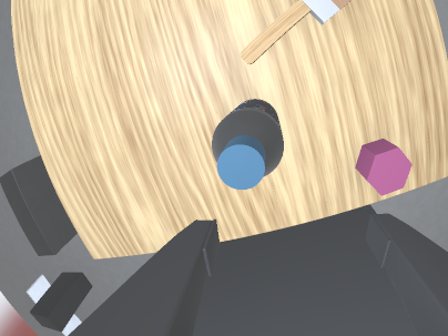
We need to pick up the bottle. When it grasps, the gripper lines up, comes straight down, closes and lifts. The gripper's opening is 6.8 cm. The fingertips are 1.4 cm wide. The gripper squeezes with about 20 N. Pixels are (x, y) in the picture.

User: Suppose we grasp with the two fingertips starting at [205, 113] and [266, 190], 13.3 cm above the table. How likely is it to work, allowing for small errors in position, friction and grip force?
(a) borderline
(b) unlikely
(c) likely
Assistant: c
